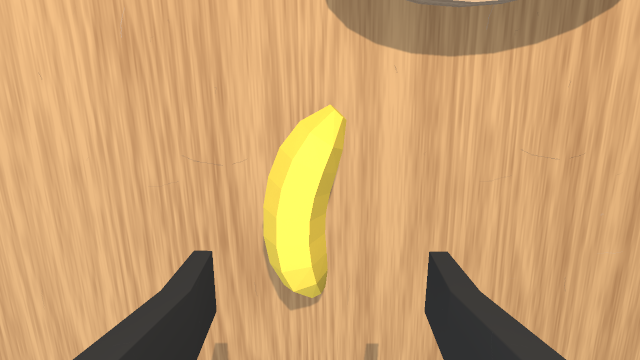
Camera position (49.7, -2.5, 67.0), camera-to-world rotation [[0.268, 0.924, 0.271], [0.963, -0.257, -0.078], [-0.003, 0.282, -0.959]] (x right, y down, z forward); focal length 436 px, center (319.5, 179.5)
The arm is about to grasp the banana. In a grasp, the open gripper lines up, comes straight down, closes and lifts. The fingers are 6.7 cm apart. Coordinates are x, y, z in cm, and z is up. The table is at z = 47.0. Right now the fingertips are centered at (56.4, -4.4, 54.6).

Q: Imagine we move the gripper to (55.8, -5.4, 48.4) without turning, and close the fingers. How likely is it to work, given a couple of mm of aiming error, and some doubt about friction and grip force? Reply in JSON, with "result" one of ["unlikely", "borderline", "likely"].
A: {"result": "borderline"}

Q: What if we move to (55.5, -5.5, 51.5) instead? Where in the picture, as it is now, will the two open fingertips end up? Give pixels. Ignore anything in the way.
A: (198, 227) and (373, 227)

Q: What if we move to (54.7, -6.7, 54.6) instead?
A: (124, 252) and (341, 253)
